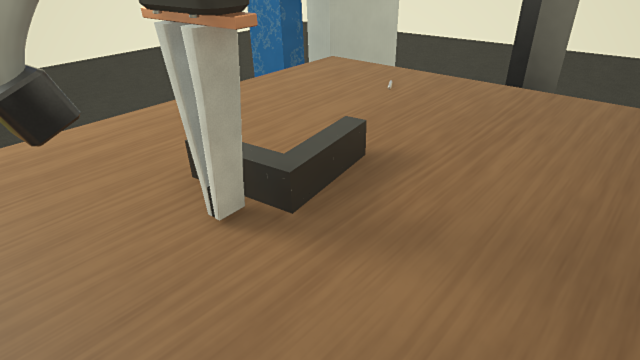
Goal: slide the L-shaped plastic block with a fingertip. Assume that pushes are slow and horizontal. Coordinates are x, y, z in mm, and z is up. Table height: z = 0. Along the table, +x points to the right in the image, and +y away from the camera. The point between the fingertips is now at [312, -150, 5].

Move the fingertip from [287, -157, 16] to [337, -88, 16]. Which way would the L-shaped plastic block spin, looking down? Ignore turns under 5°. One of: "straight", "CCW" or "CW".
CW
